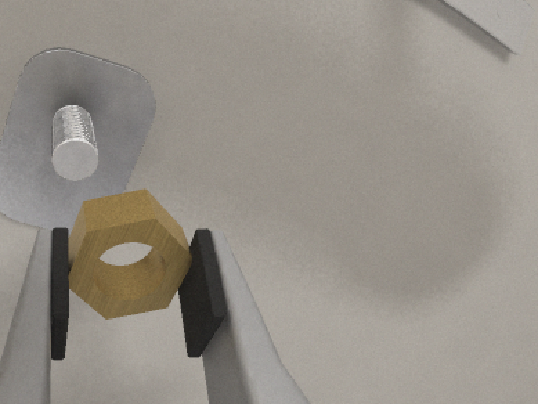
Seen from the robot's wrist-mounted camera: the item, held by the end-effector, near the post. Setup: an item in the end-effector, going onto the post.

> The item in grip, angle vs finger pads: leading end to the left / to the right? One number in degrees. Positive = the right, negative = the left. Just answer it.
0

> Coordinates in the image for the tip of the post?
[75, 160]

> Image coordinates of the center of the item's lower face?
[122, 238]

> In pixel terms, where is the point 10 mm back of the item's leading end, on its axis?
[129, 271]

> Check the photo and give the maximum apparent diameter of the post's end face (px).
47 px

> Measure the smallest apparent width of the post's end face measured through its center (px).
42 px

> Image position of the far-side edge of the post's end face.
[78, 181]

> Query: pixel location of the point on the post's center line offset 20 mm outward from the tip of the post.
[78, 199]

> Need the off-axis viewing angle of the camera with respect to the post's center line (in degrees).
25°

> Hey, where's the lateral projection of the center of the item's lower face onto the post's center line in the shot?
[81, 243]

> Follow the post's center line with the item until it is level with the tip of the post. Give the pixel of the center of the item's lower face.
[105, 157]
